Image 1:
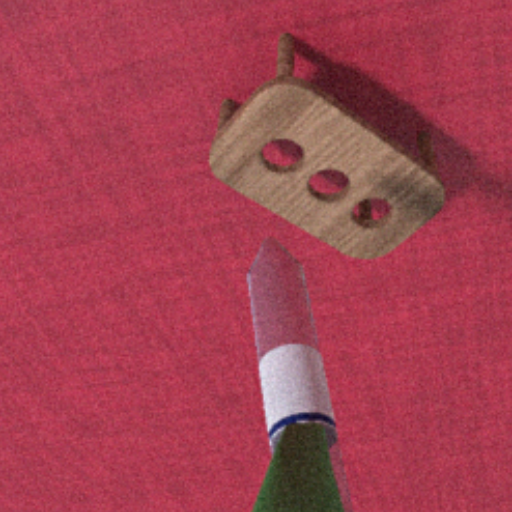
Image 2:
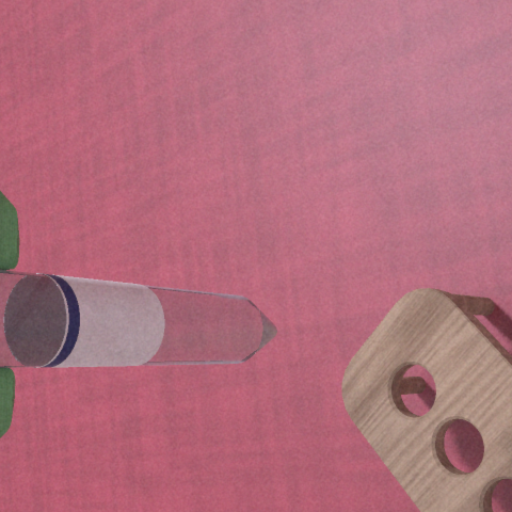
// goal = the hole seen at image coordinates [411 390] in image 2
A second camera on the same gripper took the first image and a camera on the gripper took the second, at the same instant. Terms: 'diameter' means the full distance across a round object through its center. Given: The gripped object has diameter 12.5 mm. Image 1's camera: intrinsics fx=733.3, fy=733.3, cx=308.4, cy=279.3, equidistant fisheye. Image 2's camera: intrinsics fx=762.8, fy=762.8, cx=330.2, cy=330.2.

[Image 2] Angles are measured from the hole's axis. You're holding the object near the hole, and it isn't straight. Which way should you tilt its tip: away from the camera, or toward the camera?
toward

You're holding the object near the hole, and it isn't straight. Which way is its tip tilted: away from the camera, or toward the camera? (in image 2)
away

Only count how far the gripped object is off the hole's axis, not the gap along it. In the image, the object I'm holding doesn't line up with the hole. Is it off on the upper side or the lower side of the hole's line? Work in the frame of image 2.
upper
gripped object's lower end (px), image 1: (270, 241)
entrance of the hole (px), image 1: (282, 157)
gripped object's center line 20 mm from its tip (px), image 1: (280, 304)
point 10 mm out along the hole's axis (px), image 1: (281, 179)
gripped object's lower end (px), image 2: (270, 331)
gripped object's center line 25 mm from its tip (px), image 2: (183, 327)
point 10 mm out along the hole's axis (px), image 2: (388, 392)
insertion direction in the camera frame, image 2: [0.63, 0.02, 0.77]
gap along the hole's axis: 49.8 mm
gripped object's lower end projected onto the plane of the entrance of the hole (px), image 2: (412, 334)
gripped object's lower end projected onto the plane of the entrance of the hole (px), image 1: (277, 119)
